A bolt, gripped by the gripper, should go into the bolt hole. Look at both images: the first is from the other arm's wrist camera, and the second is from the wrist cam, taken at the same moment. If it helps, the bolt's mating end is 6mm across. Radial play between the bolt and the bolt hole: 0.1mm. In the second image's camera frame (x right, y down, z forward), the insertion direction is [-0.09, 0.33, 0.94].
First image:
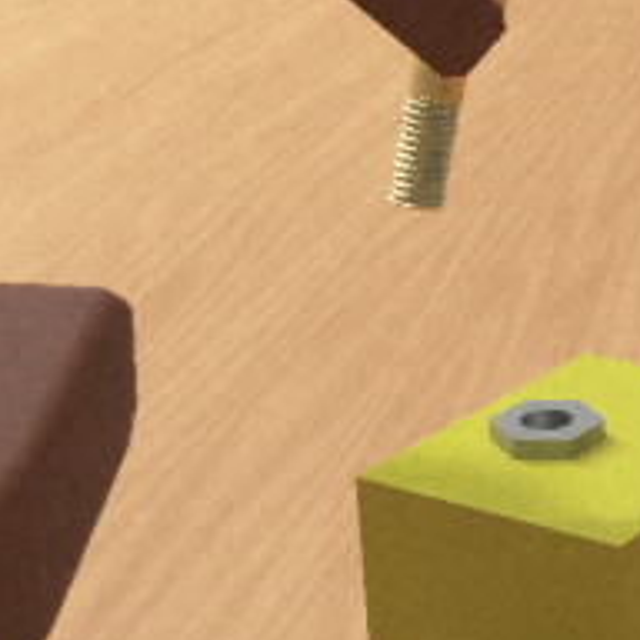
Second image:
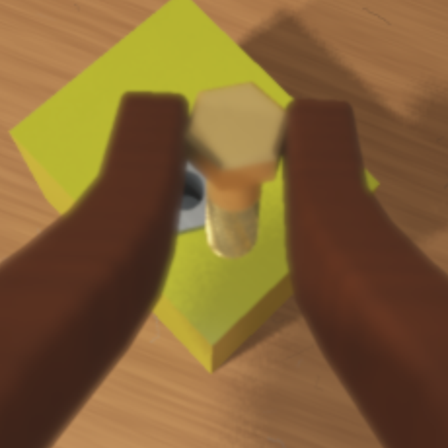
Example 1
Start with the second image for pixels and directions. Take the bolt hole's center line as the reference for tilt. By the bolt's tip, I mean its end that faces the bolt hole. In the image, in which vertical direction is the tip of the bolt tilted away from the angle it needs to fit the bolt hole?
Down

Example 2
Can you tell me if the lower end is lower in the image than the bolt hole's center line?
Yes

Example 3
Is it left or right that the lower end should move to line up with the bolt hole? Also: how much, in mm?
Left, 6.7 mm

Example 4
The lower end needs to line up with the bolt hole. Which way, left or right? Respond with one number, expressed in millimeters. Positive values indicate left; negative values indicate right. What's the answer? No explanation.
6.7
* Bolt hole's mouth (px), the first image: (546, 419)
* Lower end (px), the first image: (416, 203)
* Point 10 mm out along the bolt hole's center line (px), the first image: (543, 336)
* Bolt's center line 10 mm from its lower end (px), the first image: (432, 110)
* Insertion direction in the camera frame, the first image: [0.02, 0.93, 0.37]
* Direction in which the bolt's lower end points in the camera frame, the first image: [-0.21, 0.93, 0.31]
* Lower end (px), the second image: (231, 236)
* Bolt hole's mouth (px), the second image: (183, 190)
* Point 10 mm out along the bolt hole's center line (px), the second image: (182, 170)
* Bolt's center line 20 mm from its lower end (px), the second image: (236, 144)
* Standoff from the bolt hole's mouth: 28.6 mm
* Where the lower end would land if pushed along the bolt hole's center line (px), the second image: (227, 284)
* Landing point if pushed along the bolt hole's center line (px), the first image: (432, 454)

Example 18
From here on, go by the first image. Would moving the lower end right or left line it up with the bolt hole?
Right

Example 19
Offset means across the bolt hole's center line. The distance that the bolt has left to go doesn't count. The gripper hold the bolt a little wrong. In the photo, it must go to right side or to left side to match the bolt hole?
Right side
